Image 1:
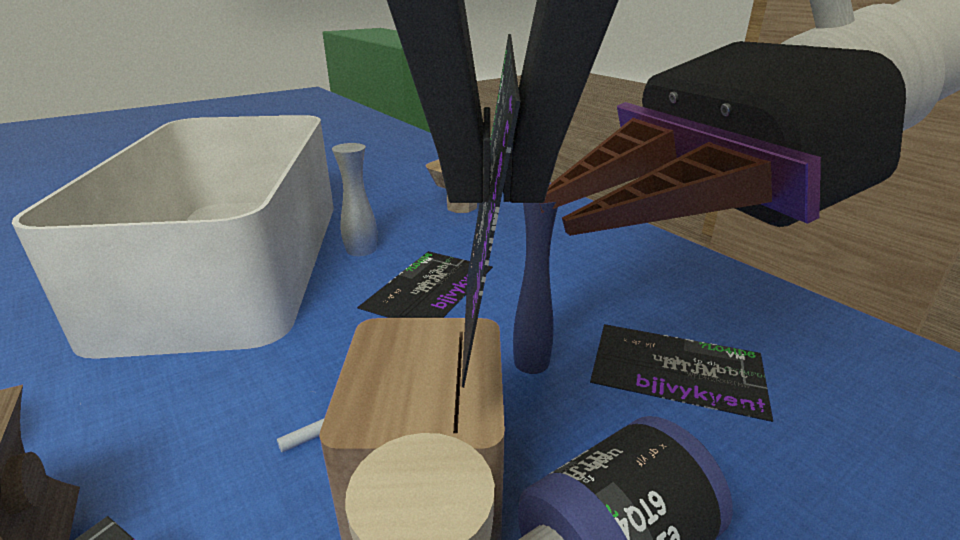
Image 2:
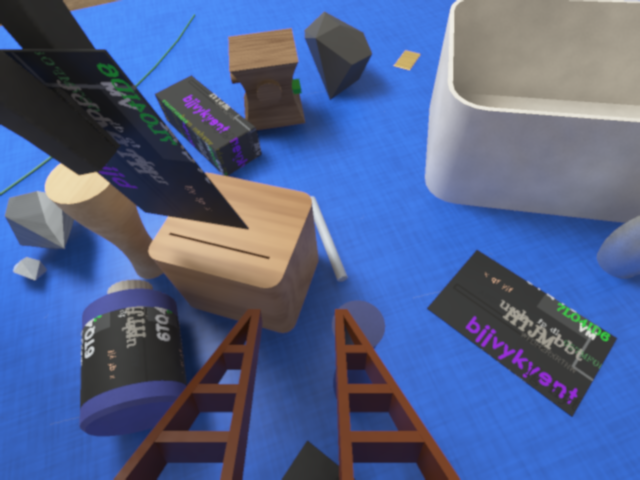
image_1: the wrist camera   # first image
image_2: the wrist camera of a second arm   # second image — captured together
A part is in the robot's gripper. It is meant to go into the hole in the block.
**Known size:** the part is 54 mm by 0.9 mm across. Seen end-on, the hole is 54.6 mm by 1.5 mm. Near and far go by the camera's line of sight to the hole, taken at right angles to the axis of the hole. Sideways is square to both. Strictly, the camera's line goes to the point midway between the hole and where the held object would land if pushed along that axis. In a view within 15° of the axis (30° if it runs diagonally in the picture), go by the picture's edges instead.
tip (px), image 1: [465, 325]
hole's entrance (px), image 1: [458, 376]
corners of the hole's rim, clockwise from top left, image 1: [459, 332], [463, 332], [457, 431], [453, 431]
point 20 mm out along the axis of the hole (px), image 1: [457, 330]
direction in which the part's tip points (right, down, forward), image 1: [-0.15, 0.79, 0.60]
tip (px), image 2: [194, 220]
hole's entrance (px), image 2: [218, 245]
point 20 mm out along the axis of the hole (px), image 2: [205, 221]
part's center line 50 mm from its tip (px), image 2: [118, 145]
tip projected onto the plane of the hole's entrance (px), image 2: [210, 249]
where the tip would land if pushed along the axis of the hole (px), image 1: [466, 381]
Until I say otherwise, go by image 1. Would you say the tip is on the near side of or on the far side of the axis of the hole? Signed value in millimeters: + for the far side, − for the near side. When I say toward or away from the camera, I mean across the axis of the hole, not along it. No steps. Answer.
-2.7
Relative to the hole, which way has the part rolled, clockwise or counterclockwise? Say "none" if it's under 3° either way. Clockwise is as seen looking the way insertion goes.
none
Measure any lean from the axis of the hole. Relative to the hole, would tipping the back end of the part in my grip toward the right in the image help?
No
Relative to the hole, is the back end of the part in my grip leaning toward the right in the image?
Yes
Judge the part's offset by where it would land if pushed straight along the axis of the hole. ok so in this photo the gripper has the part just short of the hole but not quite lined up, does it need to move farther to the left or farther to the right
farther to the left
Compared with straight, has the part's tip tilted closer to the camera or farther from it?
Farther from the camera.
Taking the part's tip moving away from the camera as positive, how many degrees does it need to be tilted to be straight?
-7.8°
